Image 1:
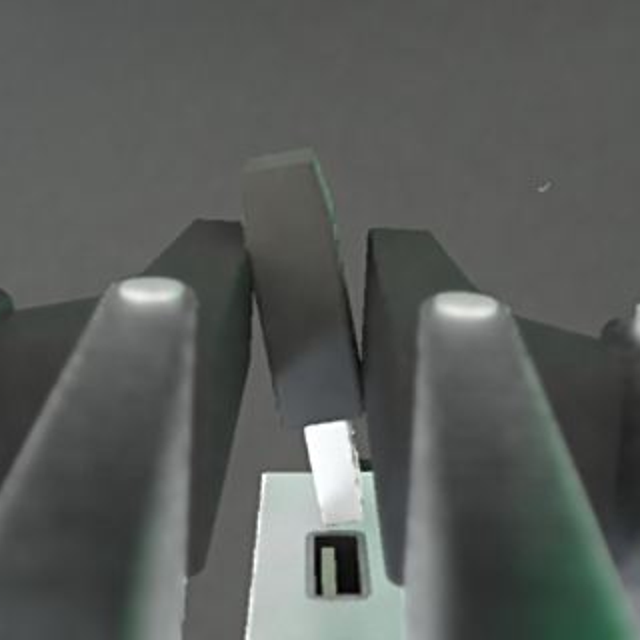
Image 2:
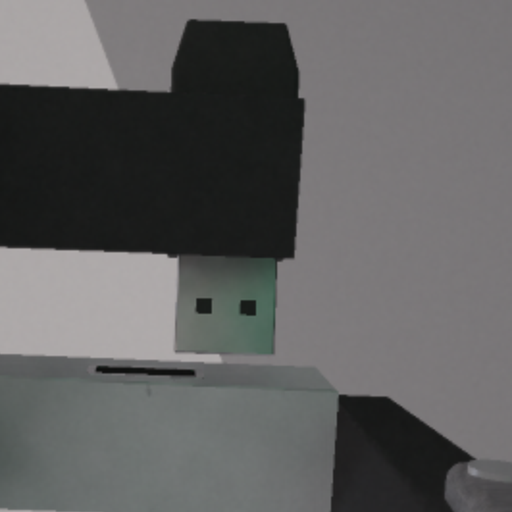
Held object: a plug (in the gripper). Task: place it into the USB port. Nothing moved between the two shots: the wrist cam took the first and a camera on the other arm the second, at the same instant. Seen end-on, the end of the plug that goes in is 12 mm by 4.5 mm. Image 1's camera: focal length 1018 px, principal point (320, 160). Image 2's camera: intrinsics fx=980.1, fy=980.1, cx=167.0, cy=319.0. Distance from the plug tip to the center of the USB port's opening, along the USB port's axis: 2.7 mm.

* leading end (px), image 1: (343, 499)
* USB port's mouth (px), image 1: (337, 563)
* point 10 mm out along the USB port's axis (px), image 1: (336, 473)
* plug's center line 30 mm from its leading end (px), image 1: (295, 246)
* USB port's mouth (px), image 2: (145, 371)
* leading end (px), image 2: (223, 354)
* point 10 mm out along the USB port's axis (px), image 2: (149, 290)
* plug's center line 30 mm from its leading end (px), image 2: (232, 110)
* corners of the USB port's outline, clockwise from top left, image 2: (96, 366), (194, 370), (196, 377), (94, 373)
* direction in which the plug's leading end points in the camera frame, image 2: [-0.04, 1.00, -0.04]
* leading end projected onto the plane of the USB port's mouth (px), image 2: (221, 376)
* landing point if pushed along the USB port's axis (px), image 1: (343, 521)

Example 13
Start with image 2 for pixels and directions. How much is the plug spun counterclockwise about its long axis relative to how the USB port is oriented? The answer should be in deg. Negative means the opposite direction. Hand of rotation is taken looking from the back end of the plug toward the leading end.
-1

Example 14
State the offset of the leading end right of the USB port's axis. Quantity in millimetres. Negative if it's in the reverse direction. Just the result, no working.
9.4

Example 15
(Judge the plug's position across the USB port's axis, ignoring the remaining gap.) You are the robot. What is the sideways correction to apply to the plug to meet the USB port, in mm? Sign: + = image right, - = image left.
-9.4 mm

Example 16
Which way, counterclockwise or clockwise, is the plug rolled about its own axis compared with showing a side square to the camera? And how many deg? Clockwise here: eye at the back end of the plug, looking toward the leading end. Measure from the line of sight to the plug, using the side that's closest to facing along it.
counterclockwise, 3°

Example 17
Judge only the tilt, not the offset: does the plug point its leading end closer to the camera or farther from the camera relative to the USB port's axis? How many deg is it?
closer, 10°

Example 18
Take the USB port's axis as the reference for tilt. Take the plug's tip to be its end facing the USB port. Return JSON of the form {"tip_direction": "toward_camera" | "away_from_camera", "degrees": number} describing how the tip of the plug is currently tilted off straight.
{"tip_direction": "toward_camera", "degrees": 10}
